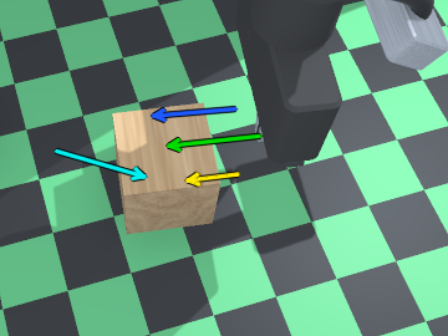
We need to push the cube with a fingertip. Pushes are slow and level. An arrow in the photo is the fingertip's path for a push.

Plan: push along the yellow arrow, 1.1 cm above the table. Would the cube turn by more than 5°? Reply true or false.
false
